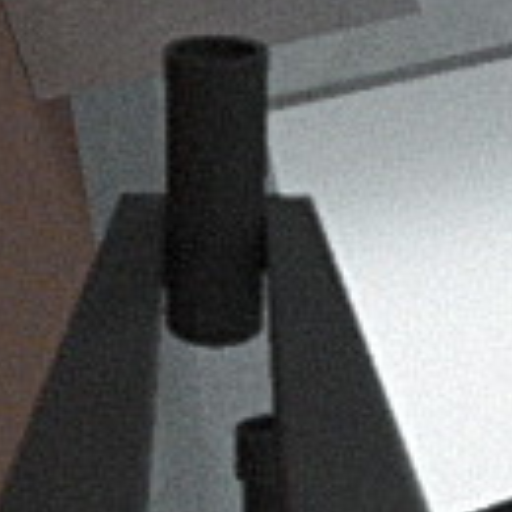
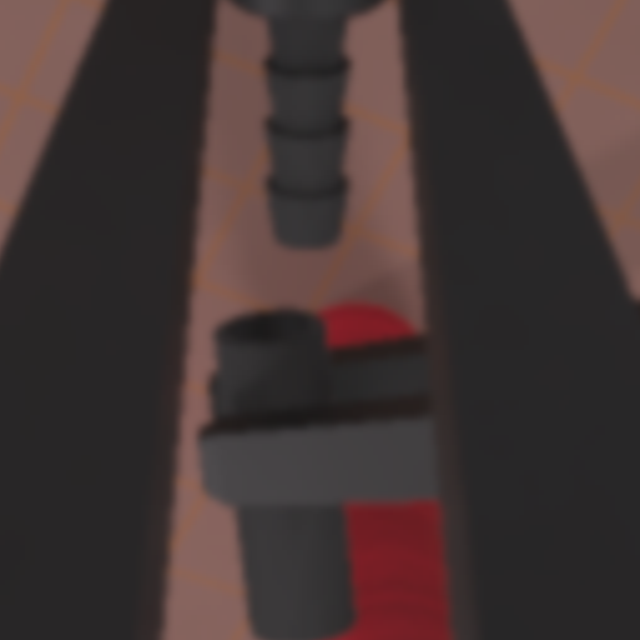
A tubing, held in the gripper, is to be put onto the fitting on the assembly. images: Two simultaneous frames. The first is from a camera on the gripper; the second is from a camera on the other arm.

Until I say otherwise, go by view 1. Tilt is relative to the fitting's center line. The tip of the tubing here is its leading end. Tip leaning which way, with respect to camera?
Away from the camera.

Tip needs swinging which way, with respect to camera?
Toward the camera.

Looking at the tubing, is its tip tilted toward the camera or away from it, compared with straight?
away

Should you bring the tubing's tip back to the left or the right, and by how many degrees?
The right, 10°

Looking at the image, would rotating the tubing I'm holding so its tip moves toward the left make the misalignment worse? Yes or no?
Yes

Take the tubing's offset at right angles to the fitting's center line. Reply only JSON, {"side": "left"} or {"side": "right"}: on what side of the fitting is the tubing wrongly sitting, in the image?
{"side": "left"}

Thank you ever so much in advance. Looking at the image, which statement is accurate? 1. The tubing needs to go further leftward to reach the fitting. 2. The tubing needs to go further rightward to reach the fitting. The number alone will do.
2

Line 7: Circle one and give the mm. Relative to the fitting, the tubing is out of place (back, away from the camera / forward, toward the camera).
Back, away from the camera, 3.5 mm
